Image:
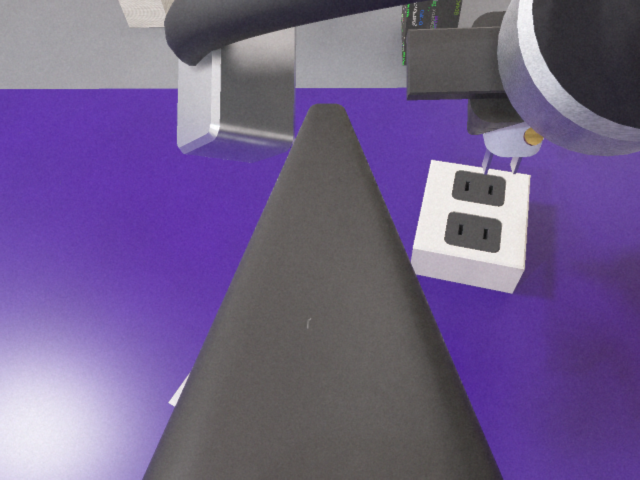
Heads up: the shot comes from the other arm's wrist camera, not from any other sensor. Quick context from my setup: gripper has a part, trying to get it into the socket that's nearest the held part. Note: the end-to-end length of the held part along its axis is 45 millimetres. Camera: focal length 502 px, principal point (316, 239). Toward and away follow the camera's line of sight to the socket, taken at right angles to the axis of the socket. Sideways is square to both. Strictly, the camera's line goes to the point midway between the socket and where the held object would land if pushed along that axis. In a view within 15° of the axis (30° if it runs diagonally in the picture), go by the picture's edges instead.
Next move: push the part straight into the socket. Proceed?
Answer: No. Turn the part 13.2° clockwise, as seen from its top. Shift the part 2.2 mm to the left and 4.6 mm toward the viewer. Then slide it straight in.
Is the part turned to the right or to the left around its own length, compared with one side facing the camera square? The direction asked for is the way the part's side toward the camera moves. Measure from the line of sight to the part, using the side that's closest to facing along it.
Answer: right
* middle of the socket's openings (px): (473, 231)
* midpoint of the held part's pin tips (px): (498, 169)
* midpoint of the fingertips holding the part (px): (512, 126)
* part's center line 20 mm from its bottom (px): (509, 136)
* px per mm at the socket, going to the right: 2.0
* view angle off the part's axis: 45.8°
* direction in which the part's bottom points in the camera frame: [0.06, 0.59, 0.81]
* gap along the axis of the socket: 43.3 mm
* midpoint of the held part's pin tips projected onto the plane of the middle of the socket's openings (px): (479, 226)
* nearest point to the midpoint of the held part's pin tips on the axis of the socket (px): (491, 175)
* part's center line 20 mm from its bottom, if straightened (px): (509, 137)
